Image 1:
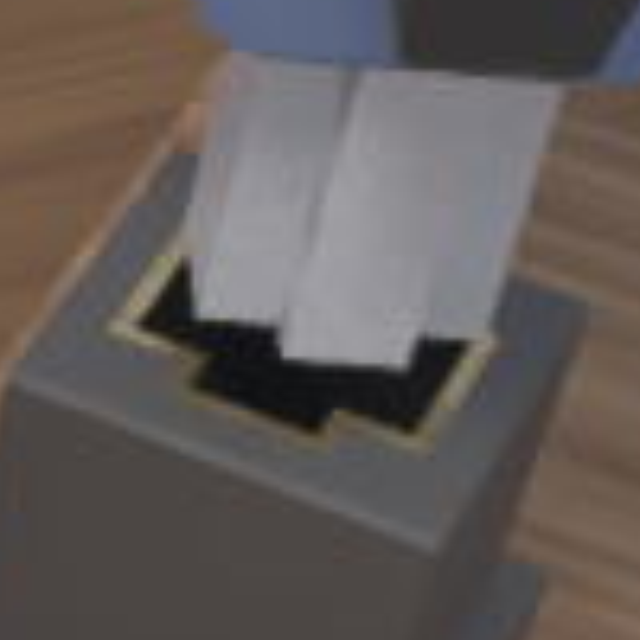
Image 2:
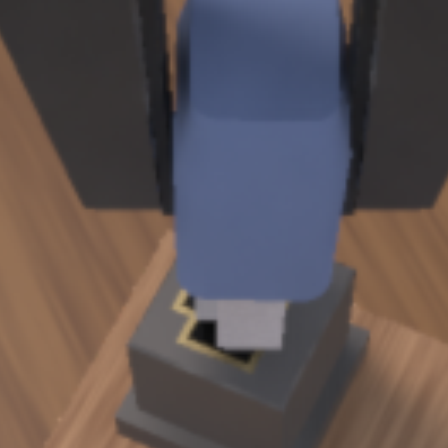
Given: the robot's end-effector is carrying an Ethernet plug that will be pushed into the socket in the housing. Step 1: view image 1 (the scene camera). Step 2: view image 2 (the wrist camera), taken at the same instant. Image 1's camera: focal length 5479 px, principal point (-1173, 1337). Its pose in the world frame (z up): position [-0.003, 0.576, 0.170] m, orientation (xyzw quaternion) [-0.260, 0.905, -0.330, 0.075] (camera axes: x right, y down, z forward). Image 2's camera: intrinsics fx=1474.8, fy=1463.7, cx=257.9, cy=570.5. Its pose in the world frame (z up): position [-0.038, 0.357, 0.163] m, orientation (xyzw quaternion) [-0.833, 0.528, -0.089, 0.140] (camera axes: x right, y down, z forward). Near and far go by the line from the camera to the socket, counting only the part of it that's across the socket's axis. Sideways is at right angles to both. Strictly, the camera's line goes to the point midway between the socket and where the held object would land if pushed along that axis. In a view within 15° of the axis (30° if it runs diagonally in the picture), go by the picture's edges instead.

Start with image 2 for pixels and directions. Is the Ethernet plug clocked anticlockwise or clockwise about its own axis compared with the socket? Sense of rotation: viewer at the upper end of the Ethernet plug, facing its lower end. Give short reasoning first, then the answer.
Across its lower end, its midline runs from (206, 299) to (290, 301)
Matched to the socket, that would run from (210, 283) to (286, 316)
So it's rolled about 25° anticlockwise
So: Anticlockwise
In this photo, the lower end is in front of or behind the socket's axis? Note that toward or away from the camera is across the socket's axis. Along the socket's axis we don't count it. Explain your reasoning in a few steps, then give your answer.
Image 2: lower end at (248, 300), socket at (242, 305)
Image 1: lower end at (331, 283), socket at (303, 335)
Let g be the gap along the axis, d the offset away from image 2's camera, and s the offset to the right in image 2
s ≈ 0.7 mm
In image 2 it looks 0.5 mm out along the axis: 0.49 g + 0.87 d = 0.5
In image 1 it looks 2.3 mm out along the axis: 0.79 g - 0.17 d + 0.59 s = 2.3
Solving: g = 2.2 mm, d = -0.7 mm
So: In front
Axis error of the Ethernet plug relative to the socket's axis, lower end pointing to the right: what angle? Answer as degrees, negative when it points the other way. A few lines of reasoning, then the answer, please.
Lower end at (248, 300)
30 mm back along its center line: (260, 120)
If it were straight, that would be at (246, 124)
The difference has a component of 13.6 px to the right
At about 11.74 px/mm, that's 13.6 / 11.74 = 1.2 mm
Its upper end leans asin(1.2 / 30) = 2° that way, so its lower end points to the left
So: -2
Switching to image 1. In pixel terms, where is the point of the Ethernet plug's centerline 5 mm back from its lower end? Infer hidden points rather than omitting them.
(360, 183)
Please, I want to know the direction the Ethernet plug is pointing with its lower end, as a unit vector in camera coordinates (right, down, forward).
[-0.03, 0.67, 0.75]
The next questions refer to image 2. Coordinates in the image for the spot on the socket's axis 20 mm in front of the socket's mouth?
(240, 198)
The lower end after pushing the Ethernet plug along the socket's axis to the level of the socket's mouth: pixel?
(248, 310)
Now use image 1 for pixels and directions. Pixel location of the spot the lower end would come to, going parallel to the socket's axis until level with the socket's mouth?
(318, 325)
